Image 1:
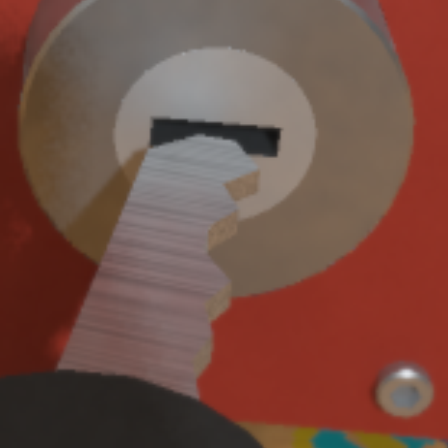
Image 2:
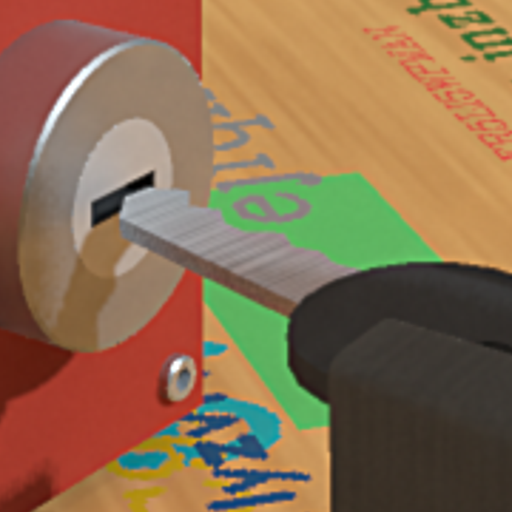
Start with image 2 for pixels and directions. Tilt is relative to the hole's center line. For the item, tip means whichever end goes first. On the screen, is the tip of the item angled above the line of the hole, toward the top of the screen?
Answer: Yes
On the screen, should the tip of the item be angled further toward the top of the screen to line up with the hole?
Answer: No
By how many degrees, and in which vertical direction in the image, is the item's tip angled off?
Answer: 7° up
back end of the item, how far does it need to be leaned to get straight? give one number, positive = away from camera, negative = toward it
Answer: +13°
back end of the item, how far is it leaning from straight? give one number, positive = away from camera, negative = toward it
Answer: -13°
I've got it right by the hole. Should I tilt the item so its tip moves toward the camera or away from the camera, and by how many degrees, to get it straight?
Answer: Tip toward the camera, 13°
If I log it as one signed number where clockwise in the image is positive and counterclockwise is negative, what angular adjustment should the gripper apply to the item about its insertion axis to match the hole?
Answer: 3°
